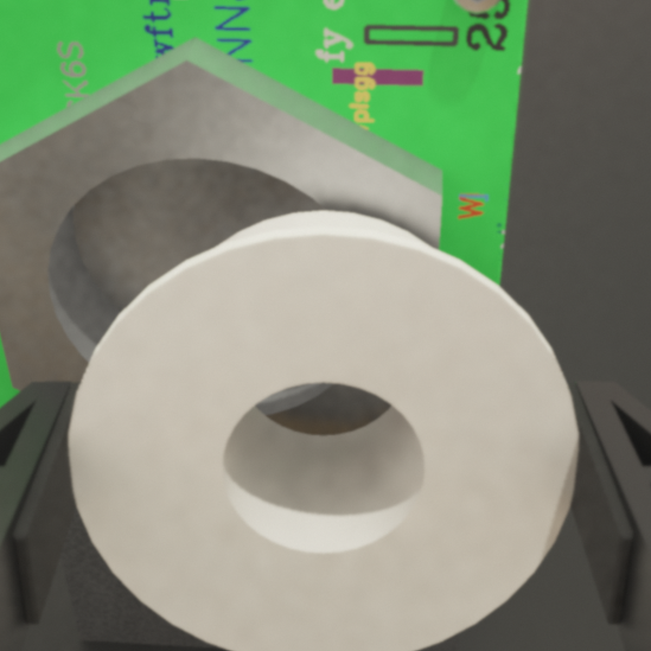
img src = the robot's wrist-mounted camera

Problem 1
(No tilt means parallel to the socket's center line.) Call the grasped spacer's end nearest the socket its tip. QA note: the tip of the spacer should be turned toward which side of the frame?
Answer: Right
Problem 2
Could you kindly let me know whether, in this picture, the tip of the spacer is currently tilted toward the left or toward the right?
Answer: The tip is tilted toward the left.
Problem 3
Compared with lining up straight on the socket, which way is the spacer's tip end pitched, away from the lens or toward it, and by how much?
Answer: Away from the lens, 13°
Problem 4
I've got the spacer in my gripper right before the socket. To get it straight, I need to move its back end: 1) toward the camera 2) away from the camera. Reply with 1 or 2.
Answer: 2
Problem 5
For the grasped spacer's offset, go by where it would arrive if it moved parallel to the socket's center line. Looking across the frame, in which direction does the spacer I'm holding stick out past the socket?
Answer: To the right.
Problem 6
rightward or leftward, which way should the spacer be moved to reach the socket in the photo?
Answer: leftward
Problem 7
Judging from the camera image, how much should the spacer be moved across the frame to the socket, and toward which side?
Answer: 15 mm toward the left
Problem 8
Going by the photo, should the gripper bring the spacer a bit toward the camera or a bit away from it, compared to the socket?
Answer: A bit toward the camera, 2 mm.
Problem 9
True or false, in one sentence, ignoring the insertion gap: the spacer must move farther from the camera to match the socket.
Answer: False, it must not move farther from the camera.
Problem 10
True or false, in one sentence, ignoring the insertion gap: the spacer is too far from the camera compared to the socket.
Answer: True, it is too far from the camera.
